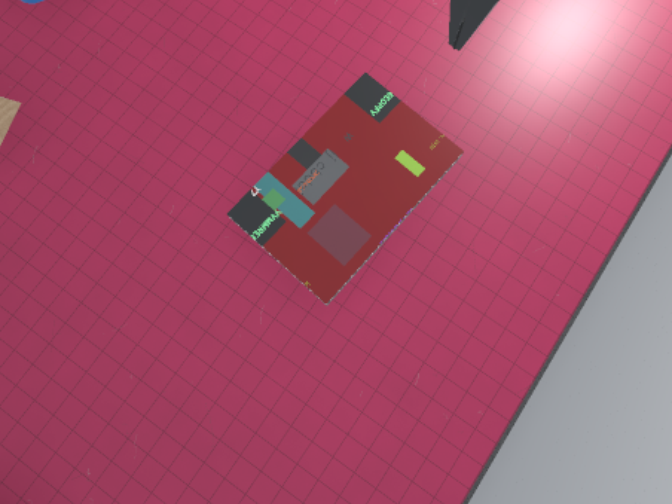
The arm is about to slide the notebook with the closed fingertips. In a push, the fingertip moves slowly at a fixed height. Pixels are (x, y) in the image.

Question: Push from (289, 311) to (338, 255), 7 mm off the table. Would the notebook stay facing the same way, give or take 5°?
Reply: No
